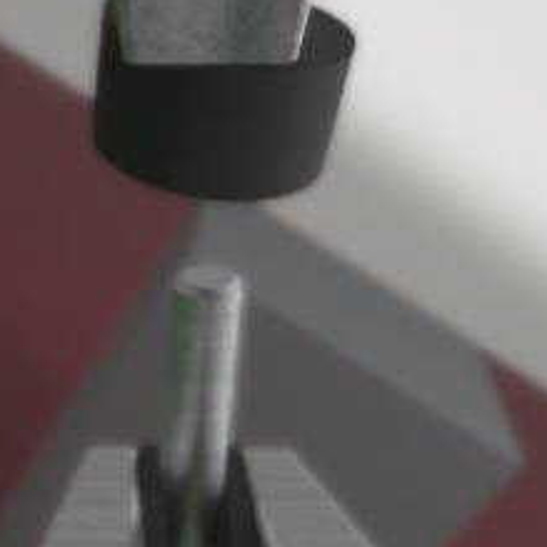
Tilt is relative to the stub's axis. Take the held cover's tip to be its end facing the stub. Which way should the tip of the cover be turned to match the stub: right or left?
Right
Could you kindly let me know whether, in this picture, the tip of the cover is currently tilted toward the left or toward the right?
The tip is tilted toward the left.
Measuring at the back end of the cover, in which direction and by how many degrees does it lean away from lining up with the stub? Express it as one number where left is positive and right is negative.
-6°
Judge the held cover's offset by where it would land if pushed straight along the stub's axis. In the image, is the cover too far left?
Yes
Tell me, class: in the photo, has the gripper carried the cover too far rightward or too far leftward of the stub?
It has carried it too far leftward.
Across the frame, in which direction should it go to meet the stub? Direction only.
right
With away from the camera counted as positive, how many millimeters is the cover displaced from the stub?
-2 mm
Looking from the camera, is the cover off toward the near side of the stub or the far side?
Near side
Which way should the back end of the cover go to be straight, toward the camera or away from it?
Away from the camera, by 4°.
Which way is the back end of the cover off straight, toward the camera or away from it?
Toward the camera, by 4°.
